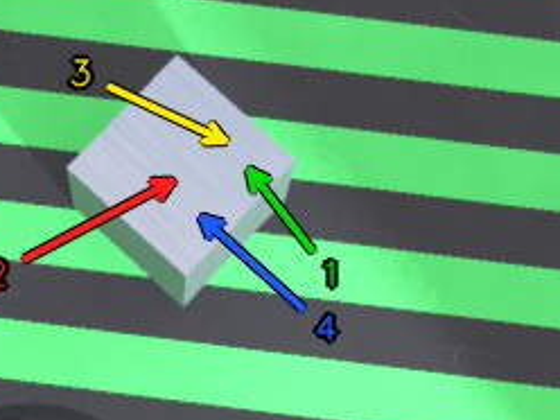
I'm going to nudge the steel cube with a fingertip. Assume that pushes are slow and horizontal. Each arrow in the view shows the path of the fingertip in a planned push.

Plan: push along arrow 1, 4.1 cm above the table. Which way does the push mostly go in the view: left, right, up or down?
up

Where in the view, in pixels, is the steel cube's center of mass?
(180, 184)

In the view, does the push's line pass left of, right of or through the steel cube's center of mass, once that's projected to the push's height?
Right of it

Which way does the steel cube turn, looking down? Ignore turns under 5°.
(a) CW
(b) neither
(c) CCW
c
